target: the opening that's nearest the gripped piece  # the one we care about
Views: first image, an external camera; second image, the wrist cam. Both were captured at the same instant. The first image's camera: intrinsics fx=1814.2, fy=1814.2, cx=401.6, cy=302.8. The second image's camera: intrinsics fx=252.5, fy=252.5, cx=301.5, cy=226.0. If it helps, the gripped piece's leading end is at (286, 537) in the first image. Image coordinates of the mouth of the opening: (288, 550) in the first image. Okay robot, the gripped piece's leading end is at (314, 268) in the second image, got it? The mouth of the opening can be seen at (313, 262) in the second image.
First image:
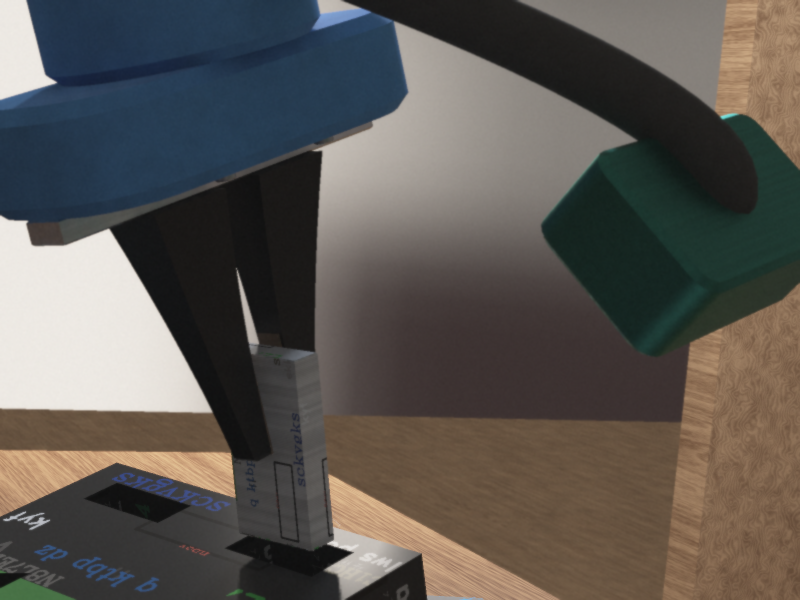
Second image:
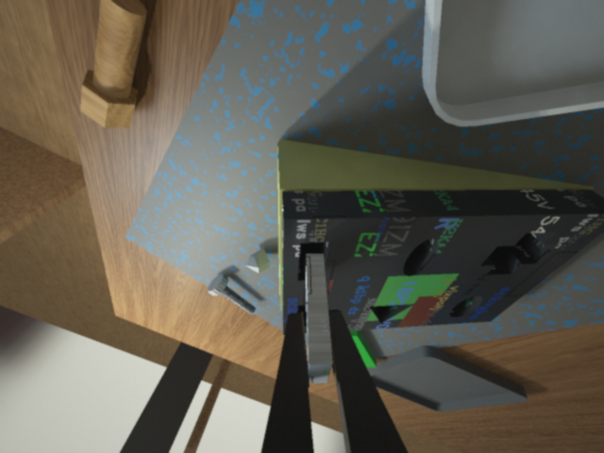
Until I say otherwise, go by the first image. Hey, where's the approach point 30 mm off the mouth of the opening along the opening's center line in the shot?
(272, 441)
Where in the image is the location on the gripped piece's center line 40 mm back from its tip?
(271, 386)
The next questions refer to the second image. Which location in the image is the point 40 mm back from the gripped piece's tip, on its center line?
(317, 349)
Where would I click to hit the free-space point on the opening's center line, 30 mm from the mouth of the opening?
(320, 316)
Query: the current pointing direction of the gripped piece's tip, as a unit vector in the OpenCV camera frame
[-0.01, -0.71, 0.70]
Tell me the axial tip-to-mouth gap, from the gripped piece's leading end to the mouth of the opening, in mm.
4 mm
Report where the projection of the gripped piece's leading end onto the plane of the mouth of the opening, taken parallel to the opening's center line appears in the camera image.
(313, 262)
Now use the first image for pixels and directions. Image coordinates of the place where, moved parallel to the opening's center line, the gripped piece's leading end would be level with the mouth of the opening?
(288, 550)
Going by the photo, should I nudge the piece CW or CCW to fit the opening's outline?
Nudge it 3° CW.
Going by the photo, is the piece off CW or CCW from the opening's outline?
It's off 3° CCW.
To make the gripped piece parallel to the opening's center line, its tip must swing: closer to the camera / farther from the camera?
farther
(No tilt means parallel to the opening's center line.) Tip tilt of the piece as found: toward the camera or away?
As found, the tip is tilted 4° toward the camera.
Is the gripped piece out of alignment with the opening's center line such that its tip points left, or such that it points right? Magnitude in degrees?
left, 3°
